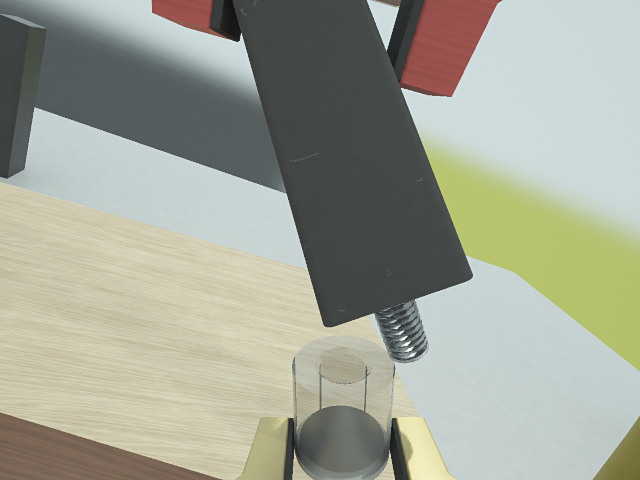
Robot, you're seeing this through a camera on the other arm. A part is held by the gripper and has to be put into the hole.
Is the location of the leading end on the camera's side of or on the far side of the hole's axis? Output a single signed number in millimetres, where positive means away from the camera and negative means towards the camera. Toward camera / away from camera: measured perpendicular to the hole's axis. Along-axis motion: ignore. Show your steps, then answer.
Leading end at x=408, y=350, hole at x=343, y=364
Gap along the axis ≈ 3.3 mm
Pushed straight in, it lands at x=407, y=362
Its miss has a component of 8.2 px away from the camera
Scale that way ≈ 2.61 px/mm
Offset = 8.2 / 2.61 = 3.1 mm
Final answer: 3.1
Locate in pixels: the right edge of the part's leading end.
x=429, y=346
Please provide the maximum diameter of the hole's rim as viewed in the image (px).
48 px
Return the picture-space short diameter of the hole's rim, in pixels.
30 px
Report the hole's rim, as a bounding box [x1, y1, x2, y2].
[319, 349, 367, 379]
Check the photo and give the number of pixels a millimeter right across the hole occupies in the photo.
4.2
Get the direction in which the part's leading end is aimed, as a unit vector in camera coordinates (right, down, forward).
[0.33, 0.89, 0.31]
